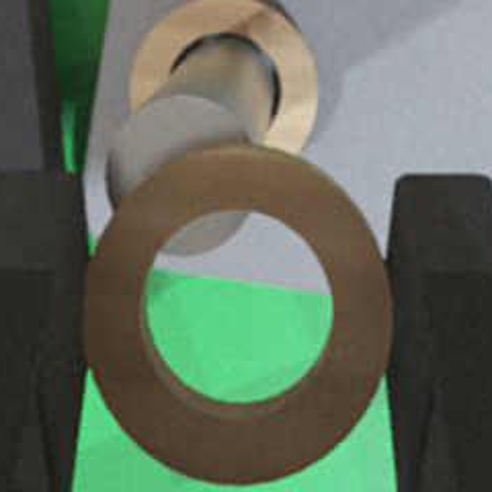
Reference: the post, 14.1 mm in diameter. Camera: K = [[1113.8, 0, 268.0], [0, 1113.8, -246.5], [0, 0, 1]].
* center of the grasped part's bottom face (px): [239, 300]
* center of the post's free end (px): [181, 175]
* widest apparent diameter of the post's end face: 161 px
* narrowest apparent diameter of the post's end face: 152 px
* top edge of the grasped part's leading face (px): [240, 142]
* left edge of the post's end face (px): [105, 174]
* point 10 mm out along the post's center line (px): [169, 200]
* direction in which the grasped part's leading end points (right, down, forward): [0.05, 0.21, 0.98]
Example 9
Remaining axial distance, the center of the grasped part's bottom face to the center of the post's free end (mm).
Can't tell exactly from nearly end-on: roughly 0 to 9 mm. A side view would settle it.
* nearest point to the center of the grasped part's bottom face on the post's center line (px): [180, 177]
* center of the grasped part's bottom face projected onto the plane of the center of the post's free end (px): [239, 297]
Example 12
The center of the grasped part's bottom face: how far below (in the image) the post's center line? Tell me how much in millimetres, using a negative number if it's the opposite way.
10
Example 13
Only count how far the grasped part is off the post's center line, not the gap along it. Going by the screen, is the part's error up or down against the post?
The error is down on the screen.
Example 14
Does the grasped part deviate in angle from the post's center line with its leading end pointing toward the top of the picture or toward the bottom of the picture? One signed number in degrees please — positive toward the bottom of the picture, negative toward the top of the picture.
2
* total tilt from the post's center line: 3°
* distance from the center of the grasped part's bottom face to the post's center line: 12 mm
